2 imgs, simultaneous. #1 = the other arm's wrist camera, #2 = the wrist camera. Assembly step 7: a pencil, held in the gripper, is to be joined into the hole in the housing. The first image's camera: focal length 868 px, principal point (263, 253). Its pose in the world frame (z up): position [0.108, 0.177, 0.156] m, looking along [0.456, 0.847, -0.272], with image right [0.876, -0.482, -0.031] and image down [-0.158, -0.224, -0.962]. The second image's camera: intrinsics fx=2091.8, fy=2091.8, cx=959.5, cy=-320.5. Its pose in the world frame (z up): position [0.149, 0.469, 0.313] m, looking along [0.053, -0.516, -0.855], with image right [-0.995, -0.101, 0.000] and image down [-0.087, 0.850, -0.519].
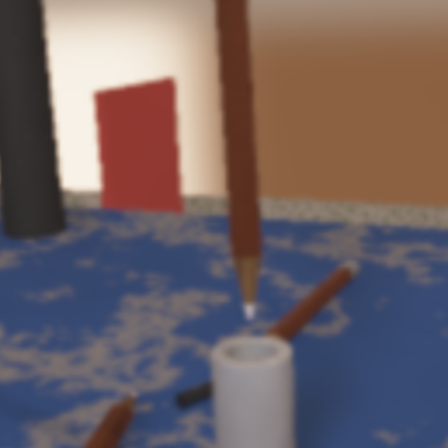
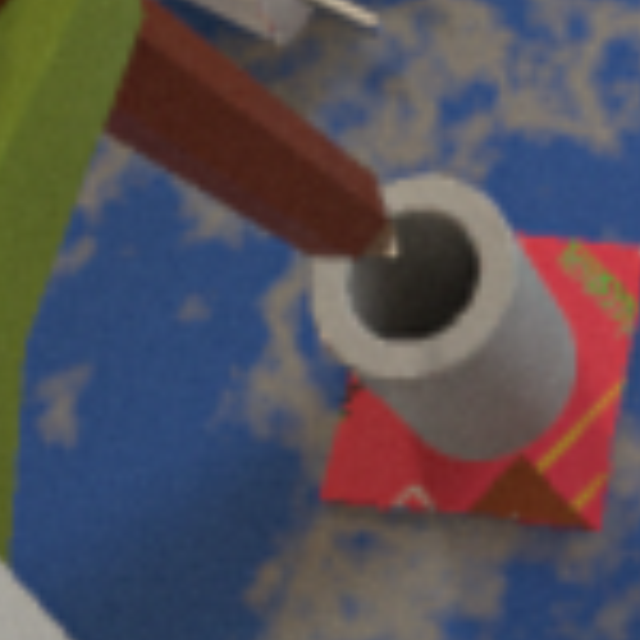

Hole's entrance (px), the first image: (251, 350)
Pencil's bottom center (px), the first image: (250, 319)
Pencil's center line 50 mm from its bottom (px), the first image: (240, 159)
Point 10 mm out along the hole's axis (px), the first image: (250, 320)
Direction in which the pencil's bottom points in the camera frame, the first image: [0.06, 0.98, 0.18]
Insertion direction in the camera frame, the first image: [0.03, 0.96, 0.27]
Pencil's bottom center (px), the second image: (393, 251)
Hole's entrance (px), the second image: (412, 275)
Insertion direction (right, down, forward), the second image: [0.00, 0.52, 0.85]
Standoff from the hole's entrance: 10.4 mm
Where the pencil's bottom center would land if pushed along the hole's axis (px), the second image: (412, 274)
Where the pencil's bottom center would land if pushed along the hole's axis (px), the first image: (251, 350)

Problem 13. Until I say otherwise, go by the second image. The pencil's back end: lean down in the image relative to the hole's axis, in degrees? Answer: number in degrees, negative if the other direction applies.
5

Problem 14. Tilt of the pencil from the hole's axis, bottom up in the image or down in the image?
Up

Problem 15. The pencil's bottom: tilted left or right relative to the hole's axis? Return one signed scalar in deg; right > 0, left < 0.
2
